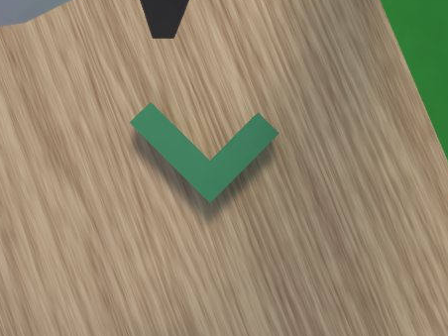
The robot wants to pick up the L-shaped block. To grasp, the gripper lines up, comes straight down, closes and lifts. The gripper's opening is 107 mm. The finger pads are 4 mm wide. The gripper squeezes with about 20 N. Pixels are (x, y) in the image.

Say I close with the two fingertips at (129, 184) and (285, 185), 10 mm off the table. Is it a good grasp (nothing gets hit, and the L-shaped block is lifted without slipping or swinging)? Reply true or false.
false
